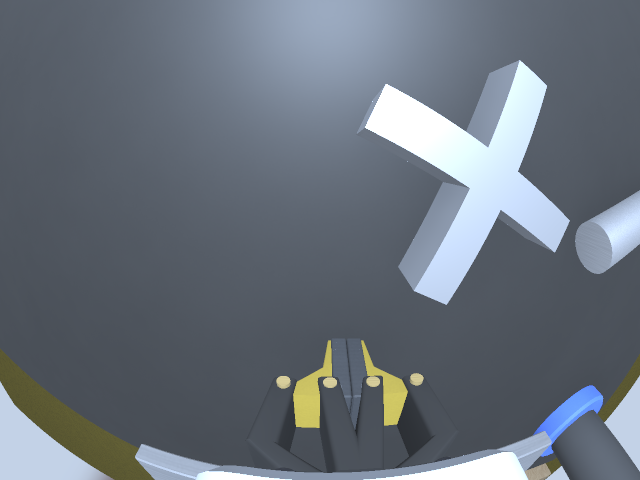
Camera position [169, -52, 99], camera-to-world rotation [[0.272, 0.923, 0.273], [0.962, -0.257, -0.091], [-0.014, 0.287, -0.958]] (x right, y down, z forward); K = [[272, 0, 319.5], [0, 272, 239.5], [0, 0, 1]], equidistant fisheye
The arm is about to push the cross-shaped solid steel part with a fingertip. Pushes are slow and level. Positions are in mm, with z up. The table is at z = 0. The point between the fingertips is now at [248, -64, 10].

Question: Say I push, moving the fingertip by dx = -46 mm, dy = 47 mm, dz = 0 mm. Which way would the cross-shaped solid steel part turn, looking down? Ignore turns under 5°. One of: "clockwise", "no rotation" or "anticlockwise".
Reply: no rotation
